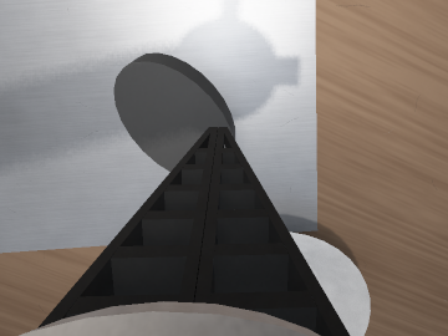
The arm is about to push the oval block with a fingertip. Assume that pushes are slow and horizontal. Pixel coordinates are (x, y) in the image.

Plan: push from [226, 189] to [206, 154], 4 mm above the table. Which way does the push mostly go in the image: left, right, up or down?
up

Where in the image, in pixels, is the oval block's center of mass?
[179, 116]

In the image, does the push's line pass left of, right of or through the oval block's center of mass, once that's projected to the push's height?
Through it

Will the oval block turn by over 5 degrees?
No.
